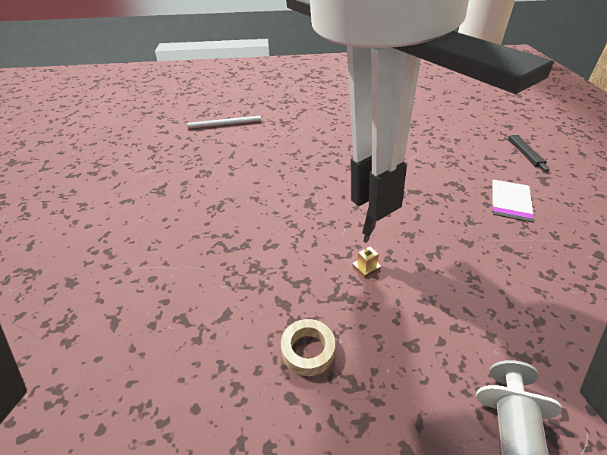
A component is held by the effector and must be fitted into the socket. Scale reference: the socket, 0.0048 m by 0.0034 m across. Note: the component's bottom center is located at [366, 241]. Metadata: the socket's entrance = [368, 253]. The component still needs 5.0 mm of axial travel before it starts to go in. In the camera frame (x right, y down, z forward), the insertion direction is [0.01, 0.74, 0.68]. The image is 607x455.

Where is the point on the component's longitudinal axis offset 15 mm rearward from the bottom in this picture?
[369, 225]
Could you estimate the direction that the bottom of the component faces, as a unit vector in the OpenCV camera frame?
[-0.04, 0.71, 0.70]
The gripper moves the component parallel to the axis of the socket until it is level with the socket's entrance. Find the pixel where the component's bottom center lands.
[365, 246]
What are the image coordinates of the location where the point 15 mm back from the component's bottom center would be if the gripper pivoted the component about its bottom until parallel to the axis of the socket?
[368, 224]
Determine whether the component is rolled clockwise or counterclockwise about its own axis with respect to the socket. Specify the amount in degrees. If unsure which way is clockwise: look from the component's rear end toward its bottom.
Unclear from this view: somewhere between 0° and 51° counterclockwise. I'd look again from closer, or from another side.
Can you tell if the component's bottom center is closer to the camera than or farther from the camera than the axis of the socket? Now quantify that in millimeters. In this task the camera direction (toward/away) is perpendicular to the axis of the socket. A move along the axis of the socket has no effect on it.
6 mm farther
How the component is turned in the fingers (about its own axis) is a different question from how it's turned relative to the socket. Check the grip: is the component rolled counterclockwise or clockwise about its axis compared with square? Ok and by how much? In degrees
Hard to tell from this view: probably between 7° clockwise and 44° counterclockwise. A closer look or another angle would help.
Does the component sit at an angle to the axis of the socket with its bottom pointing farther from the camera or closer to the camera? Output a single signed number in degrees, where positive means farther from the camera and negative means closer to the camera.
+1
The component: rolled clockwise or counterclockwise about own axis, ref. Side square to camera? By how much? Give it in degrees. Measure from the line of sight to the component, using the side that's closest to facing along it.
Unclear from this view: probably between 34° clockwise and 17° counterclockwise. I'd look again from closer, or from another side.
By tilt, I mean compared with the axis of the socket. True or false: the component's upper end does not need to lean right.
true
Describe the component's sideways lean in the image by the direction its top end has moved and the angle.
Right, 3°
